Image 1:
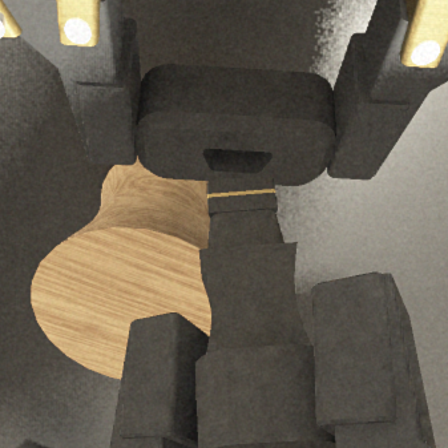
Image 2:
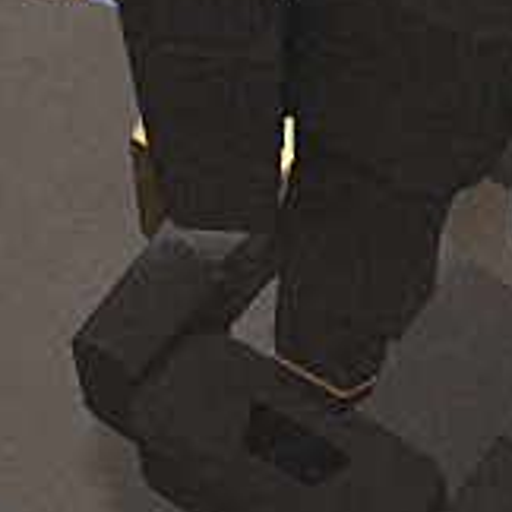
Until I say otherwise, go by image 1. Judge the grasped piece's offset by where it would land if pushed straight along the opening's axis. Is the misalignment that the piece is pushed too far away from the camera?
No

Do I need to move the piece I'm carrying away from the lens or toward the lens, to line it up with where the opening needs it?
I need to move it away from the lens.

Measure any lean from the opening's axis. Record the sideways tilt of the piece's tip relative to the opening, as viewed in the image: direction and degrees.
Left, 5°

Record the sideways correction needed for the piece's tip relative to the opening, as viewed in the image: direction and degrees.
Right, 5°

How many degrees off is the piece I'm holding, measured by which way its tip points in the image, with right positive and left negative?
-5°

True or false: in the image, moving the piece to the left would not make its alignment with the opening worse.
True

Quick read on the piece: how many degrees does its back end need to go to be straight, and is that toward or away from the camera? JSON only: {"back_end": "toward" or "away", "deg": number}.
{"back_end": "away", "deg": 7}

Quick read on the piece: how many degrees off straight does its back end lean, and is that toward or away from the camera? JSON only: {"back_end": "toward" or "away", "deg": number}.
{"back_end": "toward", "deg": 7}

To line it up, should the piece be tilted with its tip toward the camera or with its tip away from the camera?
Tilt it 7° with its tip toward the camera.

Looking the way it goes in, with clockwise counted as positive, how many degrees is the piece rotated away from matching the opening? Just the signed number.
-6
